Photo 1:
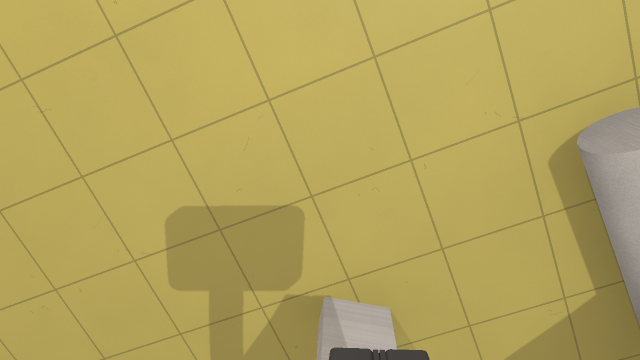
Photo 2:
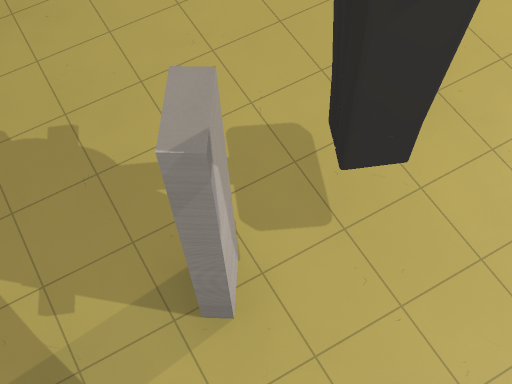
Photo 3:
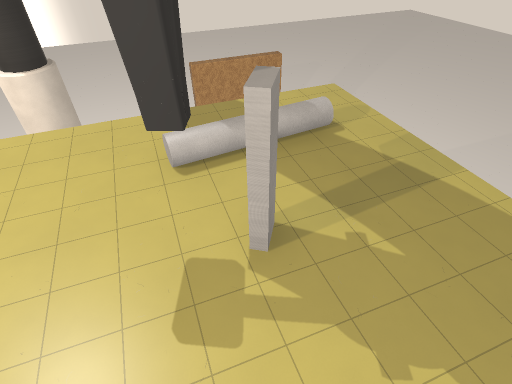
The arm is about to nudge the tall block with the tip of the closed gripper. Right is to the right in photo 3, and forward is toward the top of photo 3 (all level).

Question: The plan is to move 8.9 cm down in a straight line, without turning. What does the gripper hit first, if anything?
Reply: Nothing
